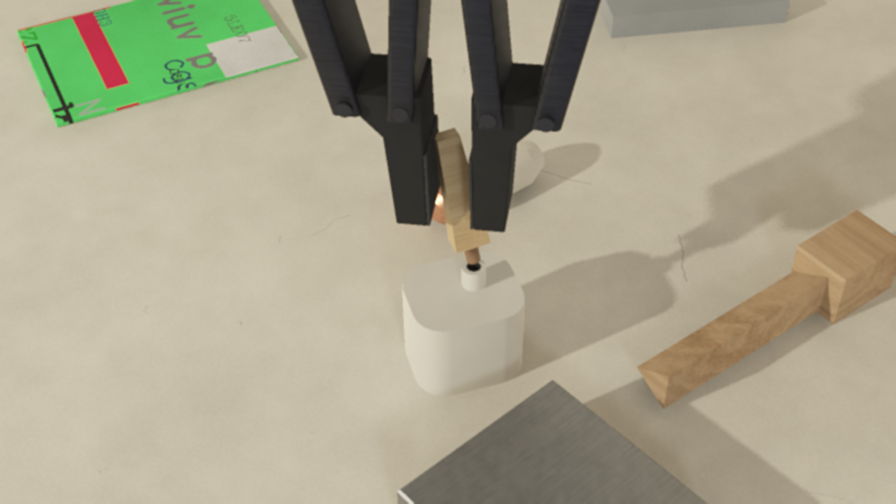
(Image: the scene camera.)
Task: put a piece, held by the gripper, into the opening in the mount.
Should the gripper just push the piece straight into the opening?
No. Swing the piece's tail end 11° right and 12° closer to the camera, pivoting on its lower end. Then push it straight in.
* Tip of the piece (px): (473, 260)
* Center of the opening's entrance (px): (473, 266)
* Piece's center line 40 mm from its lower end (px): (447, 142)
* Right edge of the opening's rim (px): (481, 266)
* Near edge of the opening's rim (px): (473, 271)
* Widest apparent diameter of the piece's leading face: 14 px
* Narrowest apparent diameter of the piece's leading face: 8 px
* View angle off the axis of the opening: 46°
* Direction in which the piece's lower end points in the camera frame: [0.19, 0.83, 0.52]
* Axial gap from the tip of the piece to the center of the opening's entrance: 2.5 mm
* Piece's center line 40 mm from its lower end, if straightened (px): (474, 156)
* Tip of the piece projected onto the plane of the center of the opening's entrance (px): (473, 266)
